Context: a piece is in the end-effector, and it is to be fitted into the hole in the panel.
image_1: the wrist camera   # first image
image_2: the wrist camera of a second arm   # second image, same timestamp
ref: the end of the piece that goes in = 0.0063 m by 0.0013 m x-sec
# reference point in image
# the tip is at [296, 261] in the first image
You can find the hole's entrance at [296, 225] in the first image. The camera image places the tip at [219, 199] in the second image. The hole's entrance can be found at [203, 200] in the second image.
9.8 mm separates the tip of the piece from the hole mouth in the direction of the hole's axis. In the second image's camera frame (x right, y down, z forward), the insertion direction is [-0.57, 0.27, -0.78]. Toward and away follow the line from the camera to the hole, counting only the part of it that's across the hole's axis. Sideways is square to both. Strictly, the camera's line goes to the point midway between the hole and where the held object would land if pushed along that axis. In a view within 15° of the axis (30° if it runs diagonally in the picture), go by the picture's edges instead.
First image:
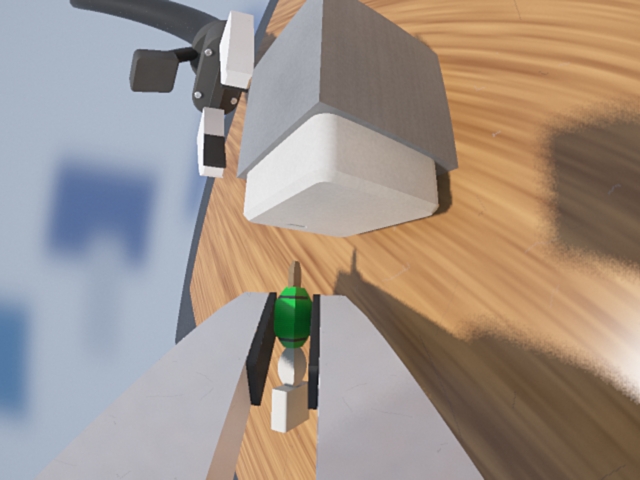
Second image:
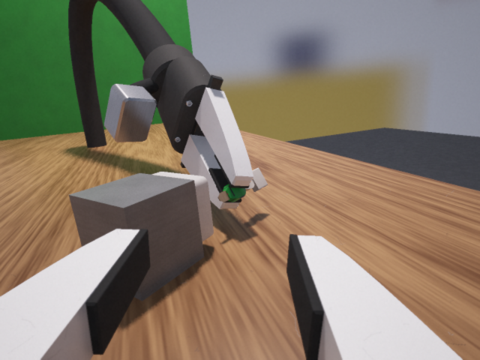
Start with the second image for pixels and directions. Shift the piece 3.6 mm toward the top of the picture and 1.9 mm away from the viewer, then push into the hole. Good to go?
Not yet. Twist the piece 30° anticlockwise, as seen from its back end. Then make that move, and slide it straight in.
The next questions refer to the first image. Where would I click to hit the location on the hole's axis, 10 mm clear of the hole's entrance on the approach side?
[295, 259]
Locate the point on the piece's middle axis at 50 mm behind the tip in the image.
[291, 423]
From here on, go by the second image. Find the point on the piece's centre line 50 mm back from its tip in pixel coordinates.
[260, 177]
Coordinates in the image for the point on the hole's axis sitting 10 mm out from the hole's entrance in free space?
[214, 194]
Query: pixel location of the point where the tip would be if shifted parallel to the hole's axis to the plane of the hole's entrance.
[208, 204]
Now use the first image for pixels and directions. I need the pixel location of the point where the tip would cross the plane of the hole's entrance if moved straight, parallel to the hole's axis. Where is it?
[297, 229]
